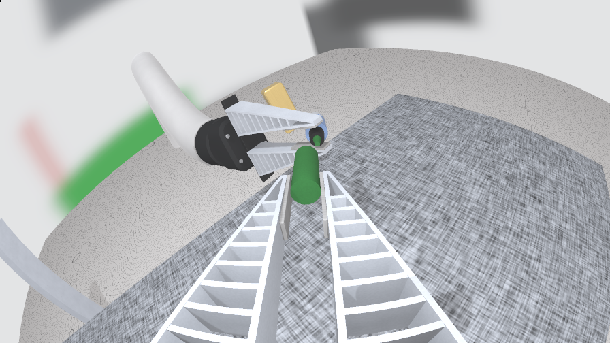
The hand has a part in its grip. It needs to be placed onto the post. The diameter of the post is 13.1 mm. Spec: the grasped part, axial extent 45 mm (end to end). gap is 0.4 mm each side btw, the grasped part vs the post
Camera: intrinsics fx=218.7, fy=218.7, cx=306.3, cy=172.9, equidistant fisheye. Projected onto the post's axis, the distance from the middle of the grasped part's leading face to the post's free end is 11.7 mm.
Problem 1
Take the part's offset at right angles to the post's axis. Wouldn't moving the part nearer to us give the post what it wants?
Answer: Yes

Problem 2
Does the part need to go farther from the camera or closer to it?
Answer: Closer to the camera, by 4 mm.

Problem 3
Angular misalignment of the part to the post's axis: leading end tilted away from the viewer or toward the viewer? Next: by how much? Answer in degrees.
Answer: 0°

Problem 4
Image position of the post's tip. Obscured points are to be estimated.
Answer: (317, 144)

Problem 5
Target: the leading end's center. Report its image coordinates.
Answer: (306, 156)

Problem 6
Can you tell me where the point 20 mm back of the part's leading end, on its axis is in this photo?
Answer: (306, 169)

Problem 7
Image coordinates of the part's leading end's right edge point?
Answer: (318, 155)

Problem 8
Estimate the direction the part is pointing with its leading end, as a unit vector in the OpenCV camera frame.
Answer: [0.01, -0.49, 0.87]

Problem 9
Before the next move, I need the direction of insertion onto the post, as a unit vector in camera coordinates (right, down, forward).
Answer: [0.01, -0.49, 0.87]

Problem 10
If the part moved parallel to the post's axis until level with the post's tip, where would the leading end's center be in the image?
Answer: (306, 149)
